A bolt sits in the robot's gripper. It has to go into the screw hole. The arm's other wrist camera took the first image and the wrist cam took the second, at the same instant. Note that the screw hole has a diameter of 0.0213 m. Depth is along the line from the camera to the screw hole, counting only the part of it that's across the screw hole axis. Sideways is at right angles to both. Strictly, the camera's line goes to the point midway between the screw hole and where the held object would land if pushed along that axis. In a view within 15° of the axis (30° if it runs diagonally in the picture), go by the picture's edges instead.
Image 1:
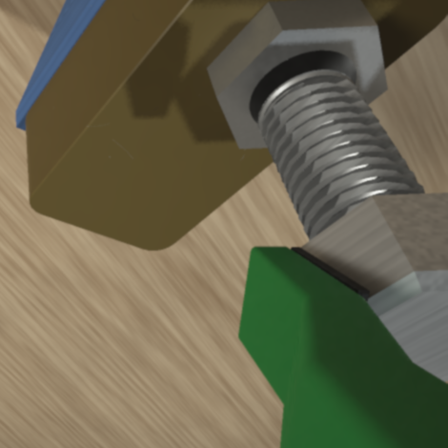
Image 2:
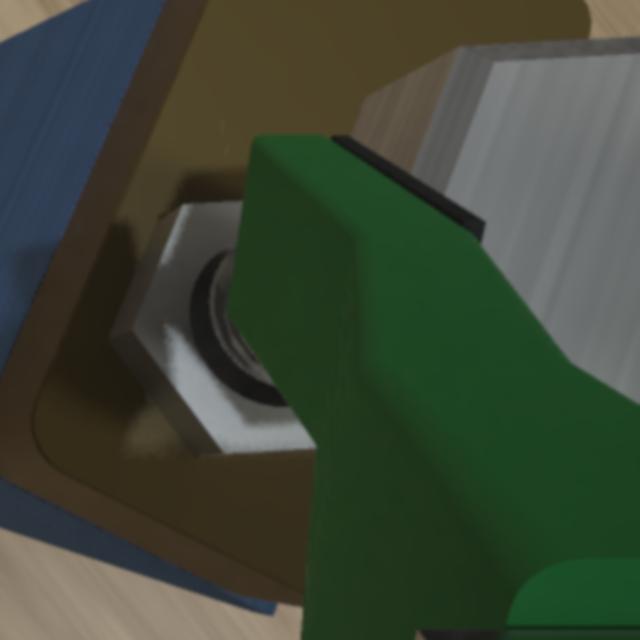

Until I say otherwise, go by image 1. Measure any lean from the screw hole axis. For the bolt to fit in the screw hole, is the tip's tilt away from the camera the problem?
Yes
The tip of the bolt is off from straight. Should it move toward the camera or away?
toward
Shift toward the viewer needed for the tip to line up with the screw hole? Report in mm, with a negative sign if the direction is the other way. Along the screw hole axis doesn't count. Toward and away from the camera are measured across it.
0.7
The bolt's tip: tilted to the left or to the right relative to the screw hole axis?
Left
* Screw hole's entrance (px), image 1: (301, 93)
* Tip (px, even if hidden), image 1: (305, 107)
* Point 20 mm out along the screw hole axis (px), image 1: (332, 158)
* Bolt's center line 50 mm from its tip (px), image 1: (407, 298)
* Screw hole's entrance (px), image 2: (274, 321)
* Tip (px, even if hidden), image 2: (286, 309)
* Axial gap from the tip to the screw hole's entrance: 3.7 mm
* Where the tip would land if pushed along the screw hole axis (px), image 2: (273, 314)
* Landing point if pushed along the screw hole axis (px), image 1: (300, 96)
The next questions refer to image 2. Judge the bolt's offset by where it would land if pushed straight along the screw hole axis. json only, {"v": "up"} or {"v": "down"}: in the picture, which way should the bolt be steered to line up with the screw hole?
{"v": "down"}
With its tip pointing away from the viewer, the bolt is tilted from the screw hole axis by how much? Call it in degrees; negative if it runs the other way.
1
